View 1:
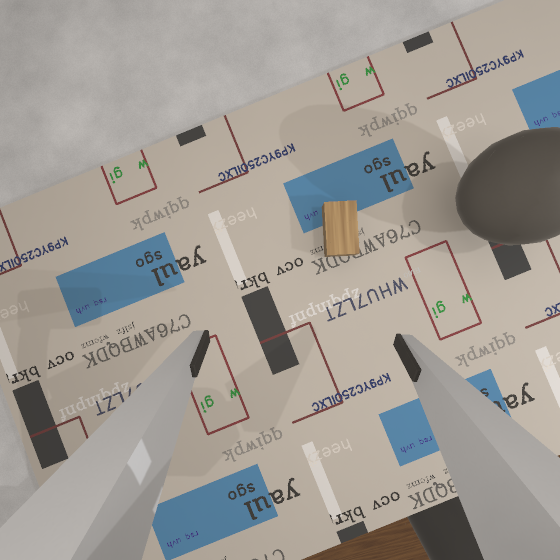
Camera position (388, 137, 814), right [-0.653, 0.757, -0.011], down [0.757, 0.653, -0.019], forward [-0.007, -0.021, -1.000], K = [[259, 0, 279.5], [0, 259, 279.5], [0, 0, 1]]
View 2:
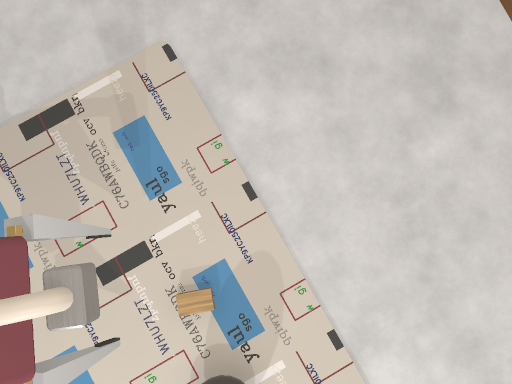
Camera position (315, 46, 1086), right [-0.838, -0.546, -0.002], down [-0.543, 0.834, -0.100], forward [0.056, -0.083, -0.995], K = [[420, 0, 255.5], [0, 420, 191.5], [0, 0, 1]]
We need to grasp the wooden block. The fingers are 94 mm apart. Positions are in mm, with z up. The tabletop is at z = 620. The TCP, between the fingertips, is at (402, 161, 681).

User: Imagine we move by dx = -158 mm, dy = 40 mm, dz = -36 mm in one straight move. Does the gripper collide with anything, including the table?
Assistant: Yes

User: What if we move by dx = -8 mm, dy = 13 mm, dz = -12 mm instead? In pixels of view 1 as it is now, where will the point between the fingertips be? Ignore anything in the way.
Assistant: (327, 337)

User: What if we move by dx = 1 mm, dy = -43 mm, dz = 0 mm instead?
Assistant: (237, 283)

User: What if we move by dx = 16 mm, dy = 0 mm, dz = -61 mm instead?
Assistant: (281, 337)

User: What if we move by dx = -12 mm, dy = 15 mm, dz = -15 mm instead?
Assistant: (333, 333)

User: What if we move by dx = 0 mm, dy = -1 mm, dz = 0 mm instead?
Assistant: (299, 335)

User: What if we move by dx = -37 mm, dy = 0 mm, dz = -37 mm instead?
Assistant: (334, 283)

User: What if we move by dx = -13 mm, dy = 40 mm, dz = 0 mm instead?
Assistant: (377, 369)

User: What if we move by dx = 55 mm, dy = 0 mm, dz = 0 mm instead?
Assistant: (230, 419)
